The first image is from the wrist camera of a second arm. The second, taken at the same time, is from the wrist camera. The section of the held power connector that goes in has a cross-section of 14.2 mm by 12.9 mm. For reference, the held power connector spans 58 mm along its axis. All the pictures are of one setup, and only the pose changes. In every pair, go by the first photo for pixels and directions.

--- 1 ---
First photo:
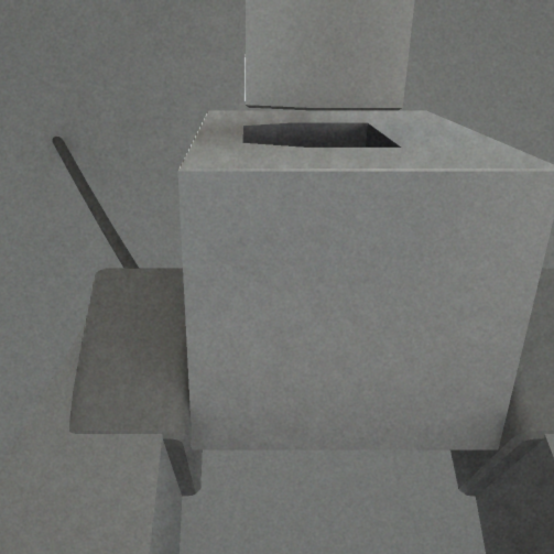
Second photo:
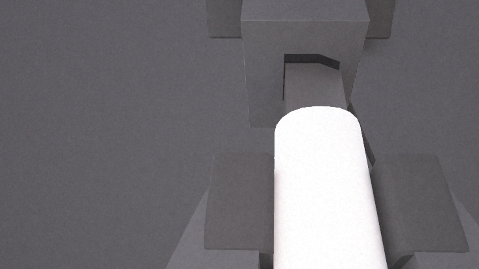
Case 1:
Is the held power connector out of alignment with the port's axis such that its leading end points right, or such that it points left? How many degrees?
0°
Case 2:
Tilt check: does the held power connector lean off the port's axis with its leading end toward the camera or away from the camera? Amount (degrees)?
0°
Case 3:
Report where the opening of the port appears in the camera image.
[312, 133]
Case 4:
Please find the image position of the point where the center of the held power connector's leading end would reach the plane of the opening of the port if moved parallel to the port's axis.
[312, 133]

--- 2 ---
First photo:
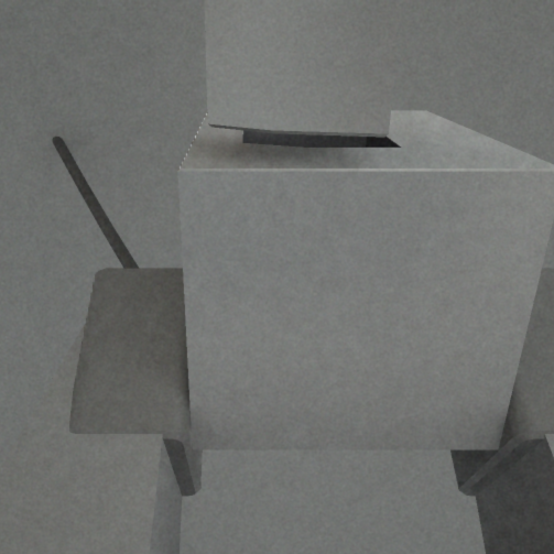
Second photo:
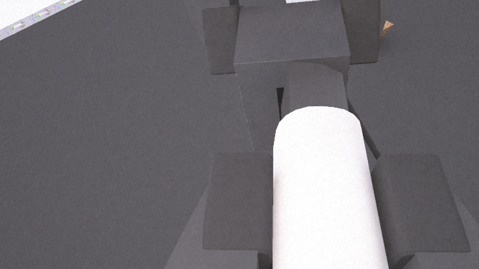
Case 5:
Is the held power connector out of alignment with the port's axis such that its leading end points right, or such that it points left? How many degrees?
0°
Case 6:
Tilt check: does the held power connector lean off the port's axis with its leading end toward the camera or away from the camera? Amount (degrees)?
0°
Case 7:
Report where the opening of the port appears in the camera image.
[312, 133]
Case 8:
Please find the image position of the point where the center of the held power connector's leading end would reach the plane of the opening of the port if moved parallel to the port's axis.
[301, 151]
